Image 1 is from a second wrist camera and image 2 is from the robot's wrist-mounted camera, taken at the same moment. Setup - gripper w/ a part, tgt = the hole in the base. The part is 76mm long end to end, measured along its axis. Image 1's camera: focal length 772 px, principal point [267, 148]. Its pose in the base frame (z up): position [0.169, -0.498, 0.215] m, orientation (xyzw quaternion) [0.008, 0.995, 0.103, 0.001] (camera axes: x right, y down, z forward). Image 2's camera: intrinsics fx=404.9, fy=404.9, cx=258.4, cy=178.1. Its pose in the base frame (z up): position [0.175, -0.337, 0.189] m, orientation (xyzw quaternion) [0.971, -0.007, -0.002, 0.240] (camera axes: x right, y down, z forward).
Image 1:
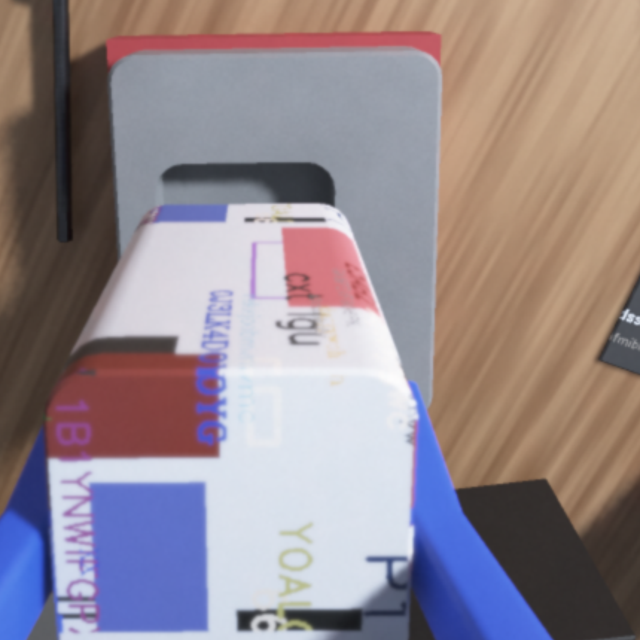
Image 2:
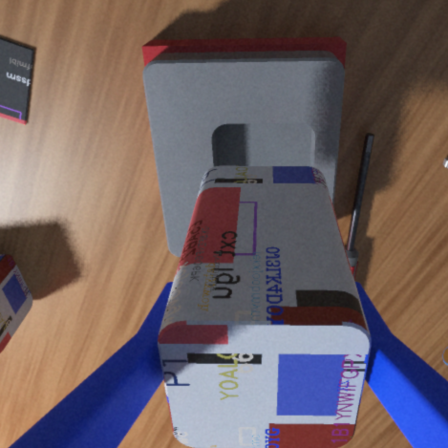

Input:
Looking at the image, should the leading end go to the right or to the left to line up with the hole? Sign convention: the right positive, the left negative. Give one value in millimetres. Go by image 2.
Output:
1

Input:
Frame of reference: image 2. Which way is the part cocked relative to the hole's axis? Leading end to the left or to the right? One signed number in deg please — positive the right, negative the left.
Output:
1

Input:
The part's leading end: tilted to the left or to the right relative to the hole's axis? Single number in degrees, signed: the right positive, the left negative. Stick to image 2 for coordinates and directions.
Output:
1

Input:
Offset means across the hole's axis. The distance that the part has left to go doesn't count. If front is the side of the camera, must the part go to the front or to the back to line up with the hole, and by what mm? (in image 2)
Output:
To the front, 1 mm.

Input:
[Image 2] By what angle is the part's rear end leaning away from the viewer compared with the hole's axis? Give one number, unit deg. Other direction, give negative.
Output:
0
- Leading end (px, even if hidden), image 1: [243, 304]
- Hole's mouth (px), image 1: [246, 249]
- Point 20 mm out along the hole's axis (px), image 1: [244, 275]
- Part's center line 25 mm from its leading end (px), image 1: [241, 355]
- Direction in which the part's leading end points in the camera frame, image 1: [-0.01, -0.20, 0.98]
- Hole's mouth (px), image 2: [263, 170]
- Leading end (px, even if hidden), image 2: [263, 217]
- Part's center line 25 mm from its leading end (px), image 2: [263, 257]
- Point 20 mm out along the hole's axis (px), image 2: [264, 190]
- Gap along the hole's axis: 41 mm
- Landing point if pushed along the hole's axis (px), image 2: [262, 172]
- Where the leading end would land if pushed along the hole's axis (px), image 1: [248, 245]

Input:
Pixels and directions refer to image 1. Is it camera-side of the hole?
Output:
Yes.

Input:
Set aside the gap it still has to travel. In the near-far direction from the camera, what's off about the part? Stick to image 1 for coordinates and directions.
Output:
It's too near the camera.
